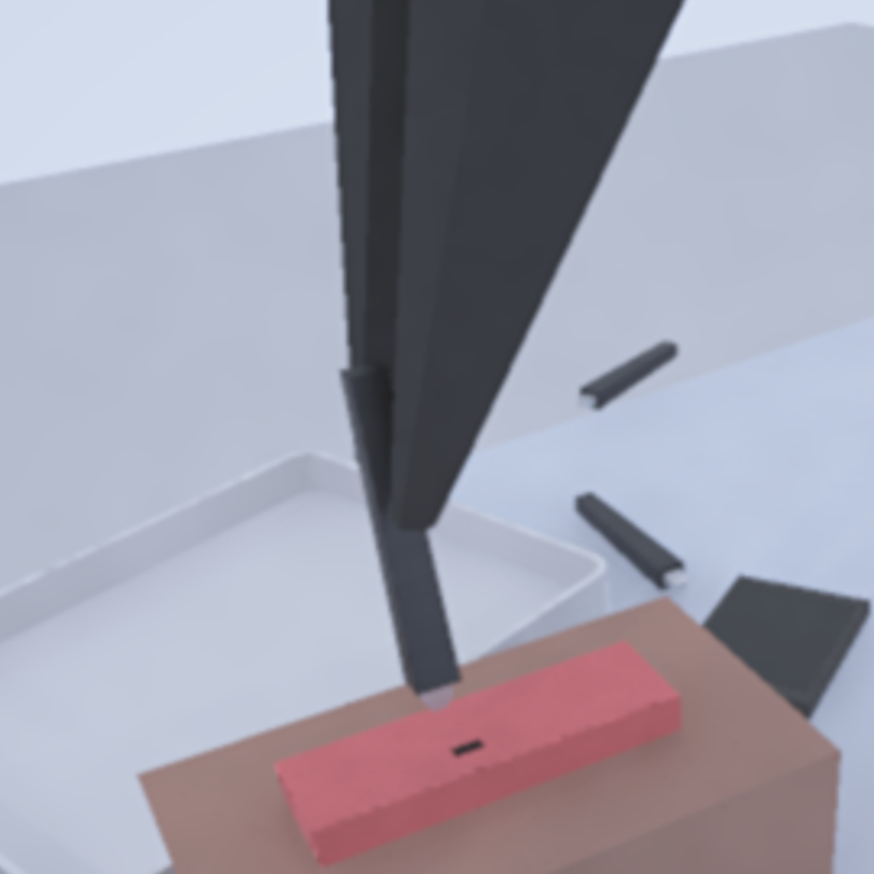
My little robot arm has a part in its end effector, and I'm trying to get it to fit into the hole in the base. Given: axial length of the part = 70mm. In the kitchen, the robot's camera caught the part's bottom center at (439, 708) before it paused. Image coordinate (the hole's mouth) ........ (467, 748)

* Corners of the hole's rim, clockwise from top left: (449, 749), (479, 738), (485, 746), (456, 757)
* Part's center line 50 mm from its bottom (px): (387, 476)
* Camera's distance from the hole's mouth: 26.6 cm
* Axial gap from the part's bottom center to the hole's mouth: 9.0 mm
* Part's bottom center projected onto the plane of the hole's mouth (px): (445, 742)
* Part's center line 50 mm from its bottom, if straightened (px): (396, 488)
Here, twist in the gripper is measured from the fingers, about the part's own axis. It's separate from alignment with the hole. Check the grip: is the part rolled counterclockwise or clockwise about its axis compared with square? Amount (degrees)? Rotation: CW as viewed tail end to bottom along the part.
Unclear from this view: probably between 14° clockwise and 27° counterclockwise. I'd look again from closer, or from another side.
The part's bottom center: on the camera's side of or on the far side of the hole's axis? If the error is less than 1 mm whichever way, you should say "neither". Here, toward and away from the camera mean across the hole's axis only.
Far side
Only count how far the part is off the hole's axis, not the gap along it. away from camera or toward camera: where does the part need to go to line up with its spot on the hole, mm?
toward camera, 3.3 mm
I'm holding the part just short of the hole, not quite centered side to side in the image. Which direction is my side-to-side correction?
Rightward.
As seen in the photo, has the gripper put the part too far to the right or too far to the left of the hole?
It has put it too far to the left.
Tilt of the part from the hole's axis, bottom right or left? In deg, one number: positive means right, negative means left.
1
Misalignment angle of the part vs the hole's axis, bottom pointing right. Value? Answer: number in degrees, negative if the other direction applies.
1
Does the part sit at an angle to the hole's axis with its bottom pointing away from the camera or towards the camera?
Towards
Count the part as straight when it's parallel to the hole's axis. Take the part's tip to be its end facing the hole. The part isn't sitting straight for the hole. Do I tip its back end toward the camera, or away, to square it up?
Toward
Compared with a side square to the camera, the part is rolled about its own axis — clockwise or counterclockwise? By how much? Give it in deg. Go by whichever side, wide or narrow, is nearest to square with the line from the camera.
Hard to tell from this view: probably between 10° clockwise and 30° counterclockwise. I'd look again from closer, or from another side.
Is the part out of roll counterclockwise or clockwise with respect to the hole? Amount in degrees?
Can't tell exactly from this view: somewhere between 36° clockwise and 5° counterclockwise. A closer look or another angle would help.
